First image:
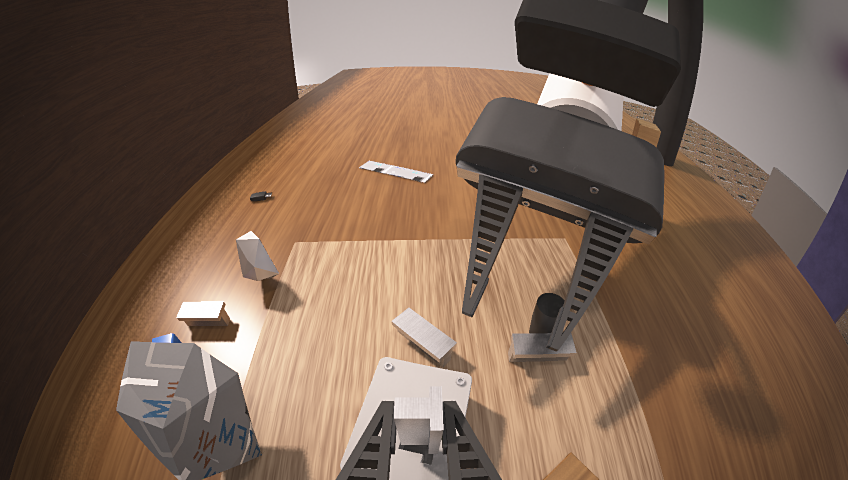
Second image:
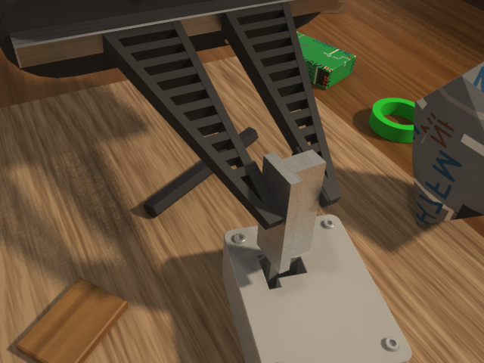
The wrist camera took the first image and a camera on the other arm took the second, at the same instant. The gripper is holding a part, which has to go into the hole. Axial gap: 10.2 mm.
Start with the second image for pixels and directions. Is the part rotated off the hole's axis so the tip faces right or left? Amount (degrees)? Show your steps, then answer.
Tip at [286, 250]
30 mm back along its center line: [295, 180]
If it were straight, that would be at [298, 183]
The difference has a component of 2.8 px left
At about 3.54 px/mm, that's 2.8 / 3.54 = 0.8 mm
Its tail end leans asin(0.8 / 30) = 2° that way, so its tip points right
=> right, 2°
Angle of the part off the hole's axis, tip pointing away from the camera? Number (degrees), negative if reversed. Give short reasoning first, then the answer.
If it were straight, the part would be seen about 40° from end-on
It's seen about 42° from end-on
Its tail end leans 42 - 40 = 2° away from the camera, so its tip points toward the camera
=> -2
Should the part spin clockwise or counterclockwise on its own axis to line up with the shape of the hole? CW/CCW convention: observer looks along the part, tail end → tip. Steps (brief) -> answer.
Across its tip, its midline runs from [267, 258] to [303, 243]
Matched to the hole, that would run from [265, 254] to [306, 247]
So it's rolled about 14° counterclockwise
=> clockwise
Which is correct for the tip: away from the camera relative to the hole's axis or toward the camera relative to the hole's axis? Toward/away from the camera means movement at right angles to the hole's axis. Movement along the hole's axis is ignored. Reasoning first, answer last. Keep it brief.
The second image: tip at [286, 250], hole at [283, 267]
The first image: tip at [419, 437], hole at [417, 445]
Let g be the gap along the axis, d the offset away from the second image's camera, and s the offset to the right in the second image
s ≈ -0.1 mm
In the second image it looks 5.5 mm out along the axis: 0.61 g + 0.79 d = 5.5
In the first image it looks 3.3 mm out along the axis: 0.26 g - 0.71 d + 0.65 s = 3.3
Solving: g = 10.3 mm, d = -1.0 mm
=> toward
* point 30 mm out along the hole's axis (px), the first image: [417, 423]
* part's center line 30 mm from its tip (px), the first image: [418, 414]
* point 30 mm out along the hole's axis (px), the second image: [294, 206]
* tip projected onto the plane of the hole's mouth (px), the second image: [282, 269]
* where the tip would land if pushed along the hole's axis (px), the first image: [419, 443]
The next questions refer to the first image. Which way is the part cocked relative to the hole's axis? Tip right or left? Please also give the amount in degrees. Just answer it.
0°
